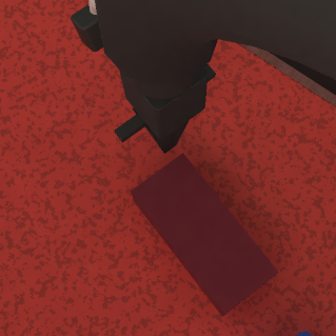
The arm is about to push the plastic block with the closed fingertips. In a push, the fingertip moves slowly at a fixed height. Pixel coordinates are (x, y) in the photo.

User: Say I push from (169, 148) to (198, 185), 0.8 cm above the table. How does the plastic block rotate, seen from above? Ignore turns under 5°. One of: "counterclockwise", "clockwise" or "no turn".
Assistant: clockwise
